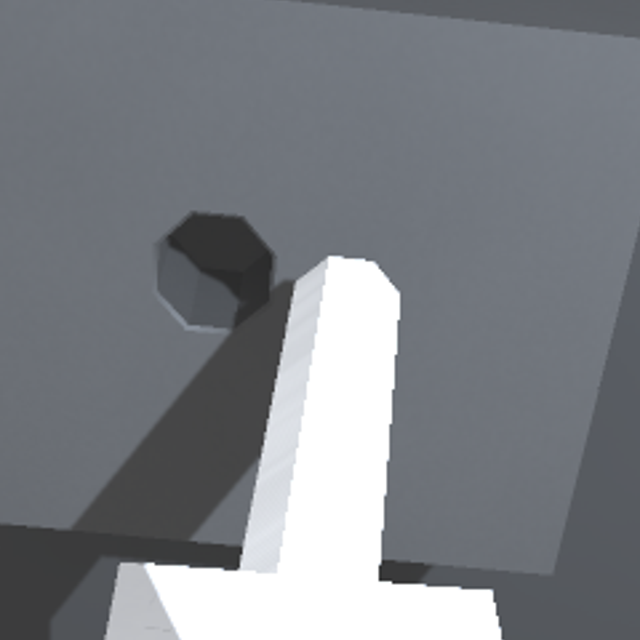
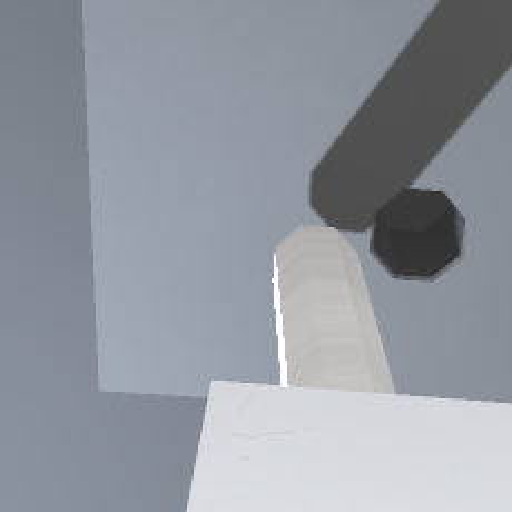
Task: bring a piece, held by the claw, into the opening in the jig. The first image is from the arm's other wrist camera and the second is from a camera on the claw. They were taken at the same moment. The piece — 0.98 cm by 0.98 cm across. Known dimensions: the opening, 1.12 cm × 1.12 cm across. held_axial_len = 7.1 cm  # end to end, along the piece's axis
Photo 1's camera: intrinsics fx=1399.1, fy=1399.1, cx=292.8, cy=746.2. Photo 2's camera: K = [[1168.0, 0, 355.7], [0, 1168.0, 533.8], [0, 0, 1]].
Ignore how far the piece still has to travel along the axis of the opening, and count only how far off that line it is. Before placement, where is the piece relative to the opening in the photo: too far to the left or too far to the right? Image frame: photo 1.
It's too far to the right.
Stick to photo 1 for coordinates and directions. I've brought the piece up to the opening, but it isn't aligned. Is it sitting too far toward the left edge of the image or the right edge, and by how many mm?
The right edge, 13 mm
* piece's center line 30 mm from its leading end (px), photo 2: (332, 368)
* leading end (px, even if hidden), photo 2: (314, 264)
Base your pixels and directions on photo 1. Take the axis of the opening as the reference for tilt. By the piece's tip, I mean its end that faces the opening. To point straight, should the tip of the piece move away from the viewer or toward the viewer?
away
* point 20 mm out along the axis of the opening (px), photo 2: (432, 304)
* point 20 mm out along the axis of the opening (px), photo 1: (197, 361)
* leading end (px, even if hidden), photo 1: (345, 305)
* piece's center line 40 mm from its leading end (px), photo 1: (311, 554)
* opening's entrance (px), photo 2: (419, 235)
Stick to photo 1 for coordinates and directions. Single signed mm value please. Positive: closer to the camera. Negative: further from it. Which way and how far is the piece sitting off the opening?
2
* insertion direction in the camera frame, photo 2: [-0.03, -0.59, 0.81]
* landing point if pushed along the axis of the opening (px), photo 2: (314, 239)
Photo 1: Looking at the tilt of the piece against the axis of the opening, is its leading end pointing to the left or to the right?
right
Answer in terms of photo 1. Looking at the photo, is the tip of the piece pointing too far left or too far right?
It's pointing too far right.
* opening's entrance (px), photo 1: (213, 274)
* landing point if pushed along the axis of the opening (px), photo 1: (345, 273)
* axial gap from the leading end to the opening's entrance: 8 mm
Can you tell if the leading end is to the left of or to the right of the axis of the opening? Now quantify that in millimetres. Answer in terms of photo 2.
left, 13 mm
